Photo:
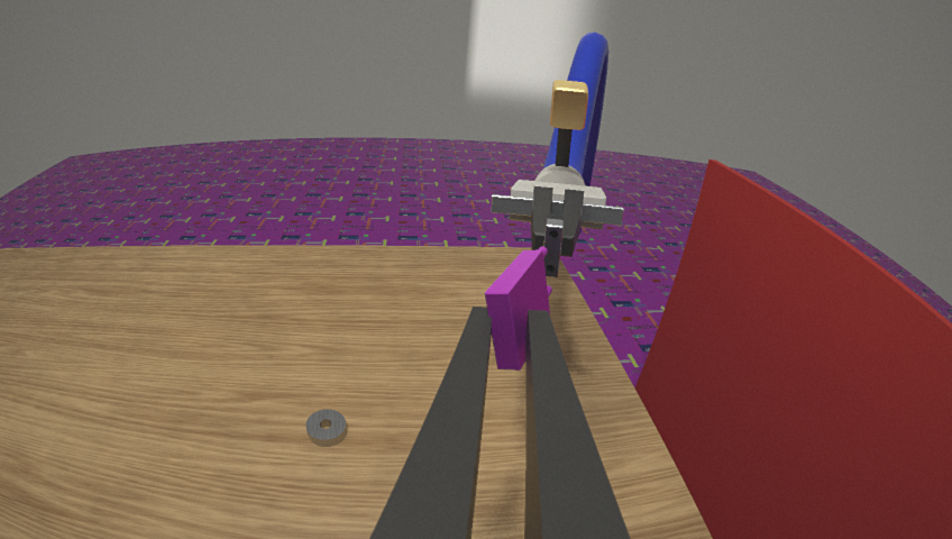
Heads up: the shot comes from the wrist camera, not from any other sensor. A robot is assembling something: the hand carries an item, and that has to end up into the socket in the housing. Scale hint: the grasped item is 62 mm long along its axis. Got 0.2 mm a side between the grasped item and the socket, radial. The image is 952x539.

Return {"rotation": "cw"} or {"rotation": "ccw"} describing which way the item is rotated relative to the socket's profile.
{"rotation": "ccw"}
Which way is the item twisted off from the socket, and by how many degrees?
Counterclockwise, 12°
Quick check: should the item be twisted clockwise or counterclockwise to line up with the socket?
clockwise
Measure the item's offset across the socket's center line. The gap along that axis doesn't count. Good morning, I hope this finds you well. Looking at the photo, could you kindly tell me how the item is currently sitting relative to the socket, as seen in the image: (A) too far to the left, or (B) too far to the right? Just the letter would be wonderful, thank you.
A
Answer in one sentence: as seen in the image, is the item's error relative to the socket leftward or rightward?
Its error is leftward.
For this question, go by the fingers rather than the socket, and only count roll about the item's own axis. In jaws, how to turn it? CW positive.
+12°
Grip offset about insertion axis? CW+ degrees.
-12°
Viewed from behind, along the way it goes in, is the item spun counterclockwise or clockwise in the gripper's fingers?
counterclockwise
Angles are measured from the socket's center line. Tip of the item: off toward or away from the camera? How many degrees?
Toward, 4°
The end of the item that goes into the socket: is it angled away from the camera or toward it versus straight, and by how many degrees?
Toward the camera, 4°
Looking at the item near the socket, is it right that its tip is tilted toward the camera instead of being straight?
Yes
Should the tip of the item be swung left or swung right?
It should be swung left.
